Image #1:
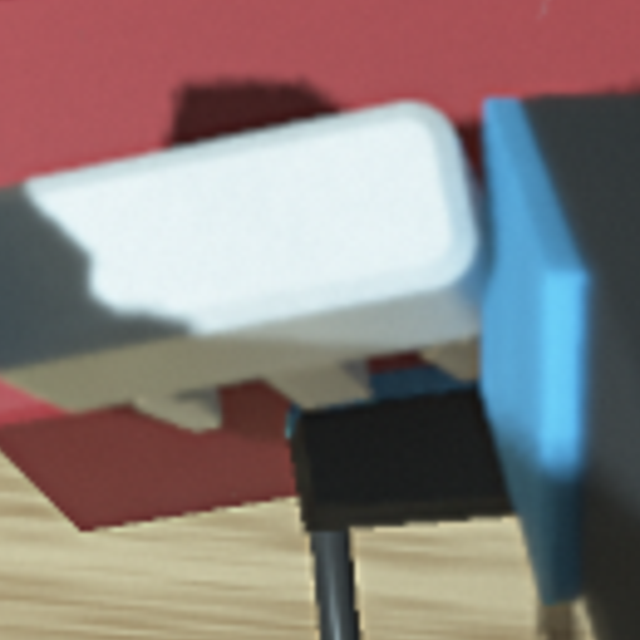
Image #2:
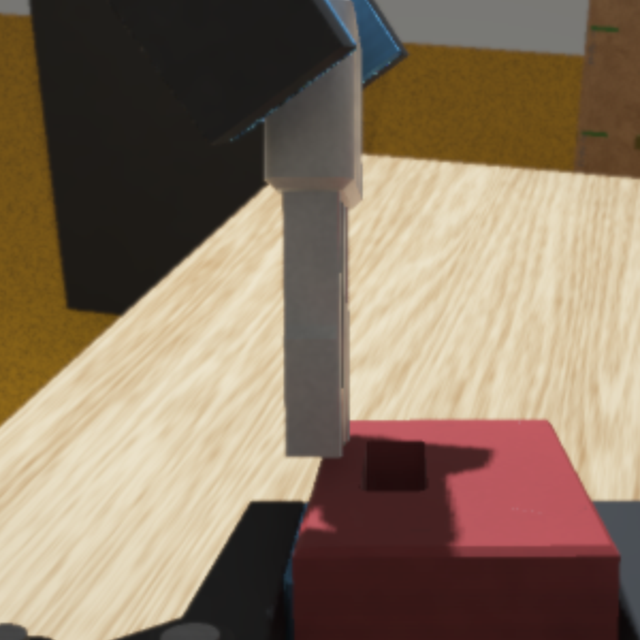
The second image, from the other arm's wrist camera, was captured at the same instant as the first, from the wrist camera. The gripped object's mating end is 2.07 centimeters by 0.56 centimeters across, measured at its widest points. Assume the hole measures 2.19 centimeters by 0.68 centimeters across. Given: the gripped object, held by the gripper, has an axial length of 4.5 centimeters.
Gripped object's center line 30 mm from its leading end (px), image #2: x=317, y=163
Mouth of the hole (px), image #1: x=311, y=235
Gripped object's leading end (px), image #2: x=319, y=447
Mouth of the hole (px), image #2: x=394, y=463

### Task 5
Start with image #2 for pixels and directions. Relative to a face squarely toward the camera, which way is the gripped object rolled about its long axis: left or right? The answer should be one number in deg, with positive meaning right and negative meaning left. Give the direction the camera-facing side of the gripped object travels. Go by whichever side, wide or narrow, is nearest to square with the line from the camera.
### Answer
-4
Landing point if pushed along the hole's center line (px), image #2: x=320, y=463
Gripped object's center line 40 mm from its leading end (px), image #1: x=215, y=251

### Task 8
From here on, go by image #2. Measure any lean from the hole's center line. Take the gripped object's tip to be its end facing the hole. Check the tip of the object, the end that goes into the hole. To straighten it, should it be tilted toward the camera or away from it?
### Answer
Away from it

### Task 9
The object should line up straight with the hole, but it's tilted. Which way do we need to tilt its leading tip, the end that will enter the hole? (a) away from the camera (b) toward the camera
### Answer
a
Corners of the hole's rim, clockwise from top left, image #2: x=366, y=440, x=425, y=440, x=427, y=491, x=359, y=491
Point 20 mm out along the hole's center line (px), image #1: x=307, y=166
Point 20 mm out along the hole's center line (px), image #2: x=393, y=277

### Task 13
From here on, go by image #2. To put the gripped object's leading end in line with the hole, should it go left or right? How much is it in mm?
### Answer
Right, 8.0 mm
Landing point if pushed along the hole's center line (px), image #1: x=331, y=362

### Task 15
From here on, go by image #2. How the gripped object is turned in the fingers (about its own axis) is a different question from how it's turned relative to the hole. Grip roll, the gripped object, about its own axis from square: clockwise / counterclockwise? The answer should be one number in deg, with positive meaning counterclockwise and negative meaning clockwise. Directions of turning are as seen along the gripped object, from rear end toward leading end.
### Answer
8

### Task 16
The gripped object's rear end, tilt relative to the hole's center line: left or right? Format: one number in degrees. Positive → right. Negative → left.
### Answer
0
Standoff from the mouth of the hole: 1.8 mm
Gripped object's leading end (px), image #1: x=331, y=358
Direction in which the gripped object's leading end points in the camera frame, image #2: [0.00, 0.99, 0.10]
